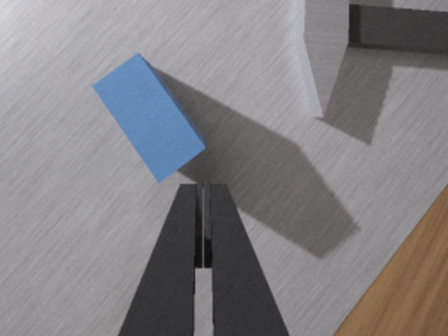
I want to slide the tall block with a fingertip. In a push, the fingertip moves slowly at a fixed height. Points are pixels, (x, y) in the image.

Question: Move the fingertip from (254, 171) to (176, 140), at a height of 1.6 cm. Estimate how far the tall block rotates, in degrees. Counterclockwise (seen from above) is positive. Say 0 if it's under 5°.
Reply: -12

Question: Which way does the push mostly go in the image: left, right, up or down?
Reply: left
